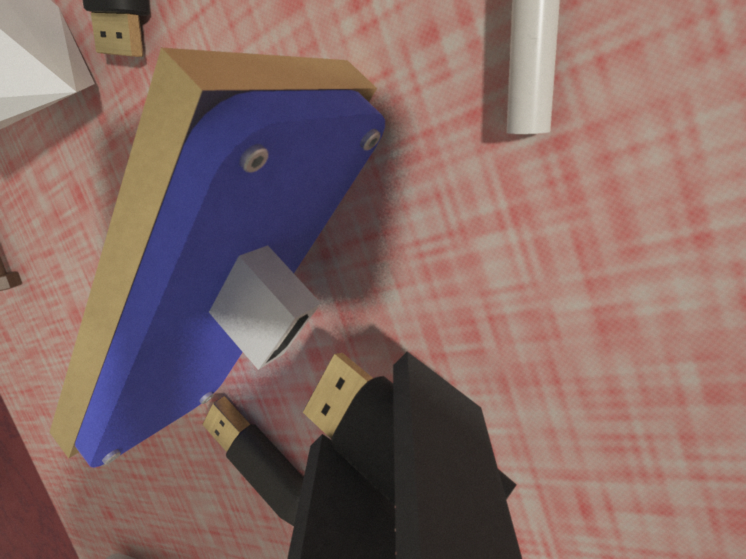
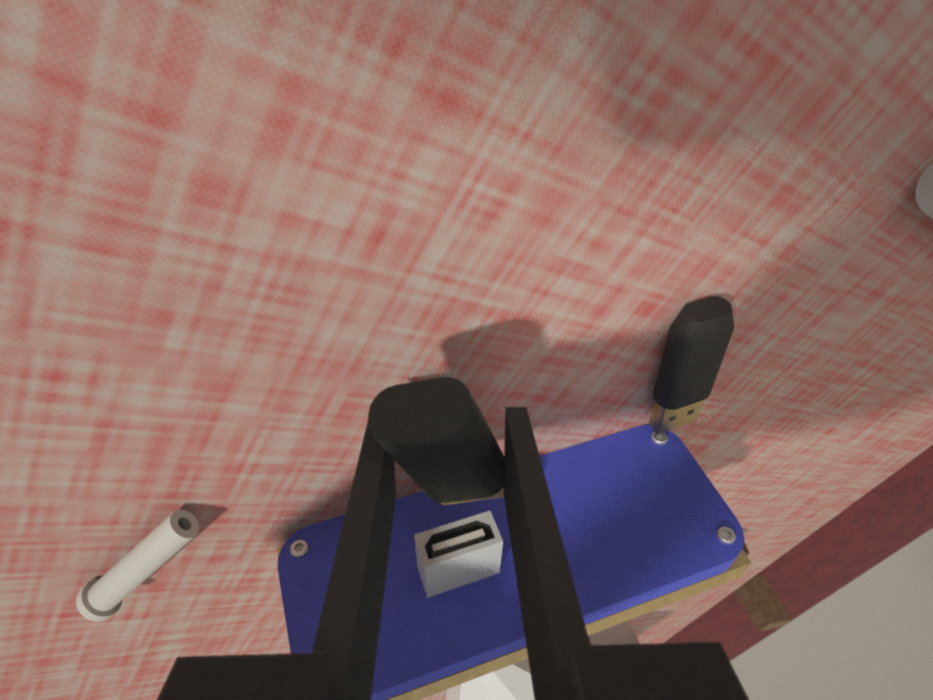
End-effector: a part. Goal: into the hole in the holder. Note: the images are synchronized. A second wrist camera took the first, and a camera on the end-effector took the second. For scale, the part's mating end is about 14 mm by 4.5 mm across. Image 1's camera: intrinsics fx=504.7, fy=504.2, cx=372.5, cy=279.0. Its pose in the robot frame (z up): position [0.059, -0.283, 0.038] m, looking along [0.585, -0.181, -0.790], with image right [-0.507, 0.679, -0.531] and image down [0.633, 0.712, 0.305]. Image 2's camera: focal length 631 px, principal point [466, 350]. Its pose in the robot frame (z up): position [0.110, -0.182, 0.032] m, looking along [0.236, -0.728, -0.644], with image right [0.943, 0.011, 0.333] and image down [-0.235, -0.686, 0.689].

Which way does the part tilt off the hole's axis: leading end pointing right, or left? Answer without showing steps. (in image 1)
left

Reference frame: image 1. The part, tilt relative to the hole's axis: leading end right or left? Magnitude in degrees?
left, 7°

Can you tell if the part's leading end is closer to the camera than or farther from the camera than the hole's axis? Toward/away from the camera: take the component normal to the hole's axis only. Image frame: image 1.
farther

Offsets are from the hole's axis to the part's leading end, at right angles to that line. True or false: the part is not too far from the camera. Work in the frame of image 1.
False

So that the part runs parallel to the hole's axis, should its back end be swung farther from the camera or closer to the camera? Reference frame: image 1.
farther

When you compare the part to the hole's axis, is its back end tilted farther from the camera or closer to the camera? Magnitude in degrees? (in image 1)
closer, 18°

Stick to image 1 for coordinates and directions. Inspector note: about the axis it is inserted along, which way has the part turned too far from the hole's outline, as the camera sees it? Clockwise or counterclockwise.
clockwise

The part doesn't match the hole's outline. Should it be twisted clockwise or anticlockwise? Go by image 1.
anticlockwise

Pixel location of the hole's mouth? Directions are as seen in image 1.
[289, 337]

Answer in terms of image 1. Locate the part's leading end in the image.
[324, 381]

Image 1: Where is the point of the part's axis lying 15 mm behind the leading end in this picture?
[380, 430]

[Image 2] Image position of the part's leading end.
[476, 490]

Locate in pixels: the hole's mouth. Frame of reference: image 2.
[458, 537]

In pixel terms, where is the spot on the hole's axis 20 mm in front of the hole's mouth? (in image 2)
[458, 487]

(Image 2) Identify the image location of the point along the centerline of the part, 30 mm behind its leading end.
[434, 432]

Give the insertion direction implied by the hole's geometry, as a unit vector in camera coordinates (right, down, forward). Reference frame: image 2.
[-0.01, 0.69, 0.73]

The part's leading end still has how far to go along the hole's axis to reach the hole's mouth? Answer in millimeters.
10.0 mm

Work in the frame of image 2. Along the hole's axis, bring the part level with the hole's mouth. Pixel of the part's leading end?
[475, 514]

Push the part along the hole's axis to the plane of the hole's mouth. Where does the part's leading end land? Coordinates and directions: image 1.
[291, 344]

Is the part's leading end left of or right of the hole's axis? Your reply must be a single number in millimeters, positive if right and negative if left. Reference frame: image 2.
3.4

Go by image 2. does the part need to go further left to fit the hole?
yes
